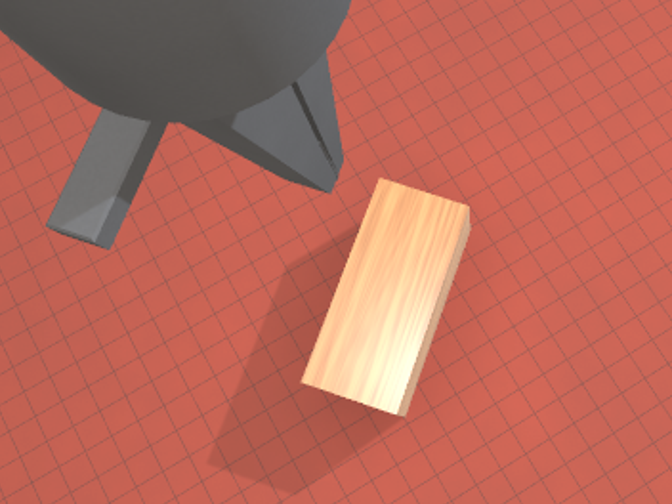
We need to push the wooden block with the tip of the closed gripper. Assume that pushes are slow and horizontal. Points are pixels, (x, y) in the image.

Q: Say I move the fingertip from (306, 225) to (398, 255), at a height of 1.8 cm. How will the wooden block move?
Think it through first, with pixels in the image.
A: In the image, it goes mostly right.
The center of mass is at (392, 300).
The push's line passes above the center of mass.
Pushing right, above the center of mass, turns it clockwise.
Answer: It slides, and turns clockwise by about 20° (seen from above).
